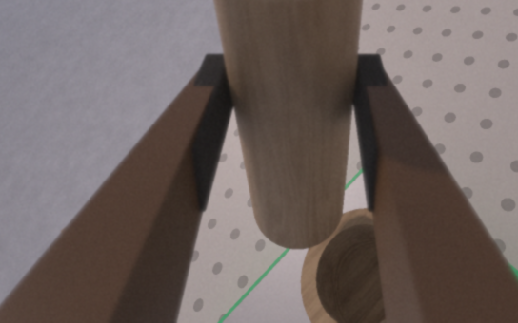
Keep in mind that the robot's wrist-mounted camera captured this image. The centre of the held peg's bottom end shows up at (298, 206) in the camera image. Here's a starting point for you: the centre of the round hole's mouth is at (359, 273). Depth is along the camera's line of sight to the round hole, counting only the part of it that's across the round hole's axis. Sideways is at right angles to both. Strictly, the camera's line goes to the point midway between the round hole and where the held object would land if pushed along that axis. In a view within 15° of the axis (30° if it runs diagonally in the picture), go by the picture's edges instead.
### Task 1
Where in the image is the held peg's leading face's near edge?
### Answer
(325, 235)
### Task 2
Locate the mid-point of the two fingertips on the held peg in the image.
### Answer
(293, 79)
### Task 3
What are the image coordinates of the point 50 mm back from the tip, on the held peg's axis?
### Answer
(294, 123)
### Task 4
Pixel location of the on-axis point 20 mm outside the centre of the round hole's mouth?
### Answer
(336, 252)
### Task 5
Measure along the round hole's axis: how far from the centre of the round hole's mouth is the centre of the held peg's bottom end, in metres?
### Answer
0.018 m
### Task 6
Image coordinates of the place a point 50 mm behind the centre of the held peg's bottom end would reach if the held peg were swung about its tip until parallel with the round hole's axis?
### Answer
(219, 136)
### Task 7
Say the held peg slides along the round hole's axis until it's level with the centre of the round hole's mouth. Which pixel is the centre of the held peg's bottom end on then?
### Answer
(319, 225)
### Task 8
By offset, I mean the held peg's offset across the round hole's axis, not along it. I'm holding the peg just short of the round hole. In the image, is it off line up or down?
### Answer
up
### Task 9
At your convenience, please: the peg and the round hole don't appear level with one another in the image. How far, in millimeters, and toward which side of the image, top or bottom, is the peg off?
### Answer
Toward the top, 3 mm
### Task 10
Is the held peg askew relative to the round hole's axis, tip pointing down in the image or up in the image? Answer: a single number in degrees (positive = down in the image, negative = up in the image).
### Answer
18.4
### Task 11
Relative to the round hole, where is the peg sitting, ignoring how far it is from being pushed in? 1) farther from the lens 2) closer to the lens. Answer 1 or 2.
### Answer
1
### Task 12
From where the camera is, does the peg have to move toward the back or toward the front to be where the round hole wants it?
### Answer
front
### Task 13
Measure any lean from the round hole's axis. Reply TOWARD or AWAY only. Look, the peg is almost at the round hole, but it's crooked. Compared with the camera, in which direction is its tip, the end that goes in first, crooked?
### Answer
AWAY
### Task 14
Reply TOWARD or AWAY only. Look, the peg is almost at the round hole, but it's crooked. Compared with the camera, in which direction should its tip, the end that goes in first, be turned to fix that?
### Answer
TOWARD
